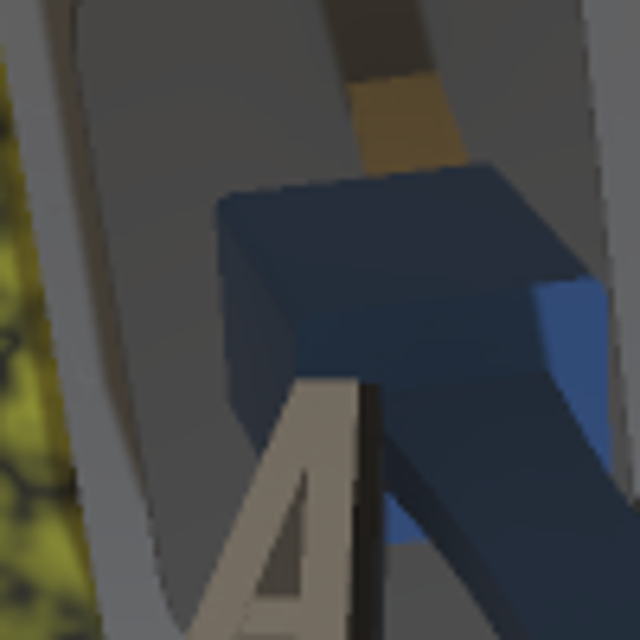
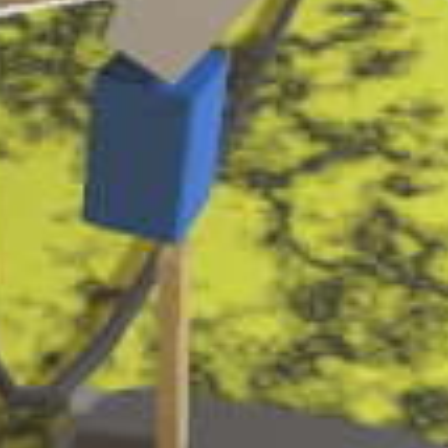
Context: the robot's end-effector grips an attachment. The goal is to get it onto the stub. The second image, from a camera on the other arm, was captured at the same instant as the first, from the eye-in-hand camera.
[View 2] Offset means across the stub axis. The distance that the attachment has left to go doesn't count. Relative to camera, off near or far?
Near

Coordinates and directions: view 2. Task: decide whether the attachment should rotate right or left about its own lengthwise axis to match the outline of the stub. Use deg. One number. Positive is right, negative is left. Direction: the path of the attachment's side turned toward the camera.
4

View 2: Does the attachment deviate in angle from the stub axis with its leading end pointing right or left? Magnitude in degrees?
6° left

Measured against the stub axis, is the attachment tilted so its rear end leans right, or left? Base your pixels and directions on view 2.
Right

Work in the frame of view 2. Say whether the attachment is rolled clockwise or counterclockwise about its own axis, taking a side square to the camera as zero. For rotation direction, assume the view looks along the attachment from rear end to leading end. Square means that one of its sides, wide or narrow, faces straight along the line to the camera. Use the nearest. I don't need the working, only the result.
Clockwise

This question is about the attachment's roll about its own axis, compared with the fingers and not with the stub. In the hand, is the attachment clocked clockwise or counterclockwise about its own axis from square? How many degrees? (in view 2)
2° counterclockwise

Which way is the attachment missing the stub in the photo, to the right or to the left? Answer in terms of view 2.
It's missing it to the left.

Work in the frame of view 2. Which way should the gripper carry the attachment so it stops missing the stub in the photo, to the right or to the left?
It should carry it to the right.

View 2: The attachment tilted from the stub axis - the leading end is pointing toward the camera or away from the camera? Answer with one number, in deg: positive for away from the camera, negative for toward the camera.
-8
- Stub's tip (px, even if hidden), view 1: [444, 260]
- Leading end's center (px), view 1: [362, 287]
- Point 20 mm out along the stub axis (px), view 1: [478, 370]
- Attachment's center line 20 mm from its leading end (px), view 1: [458, 420]
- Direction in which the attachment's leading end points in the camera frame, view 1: [-0.28, -0.39, 0.88]
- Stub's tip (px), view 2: [173, 247]
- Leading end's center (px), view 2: [148, 208]
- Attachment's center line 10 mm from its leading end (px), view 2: [155, 137]
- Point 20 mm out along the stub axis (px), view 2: [173, 120]
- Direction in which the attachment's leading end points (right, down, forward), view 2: [-0.10, 0.92, 0.38]
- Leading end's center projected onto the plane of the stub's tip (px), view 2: [148, 268]
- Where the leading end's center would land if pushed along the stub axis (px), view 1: [352, 238]

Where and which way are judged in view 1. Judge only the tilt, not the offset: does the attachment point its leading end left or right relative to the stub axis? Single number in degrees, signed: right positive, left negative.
-9

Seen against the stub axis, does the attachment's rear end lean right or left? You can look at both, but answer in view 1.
Right
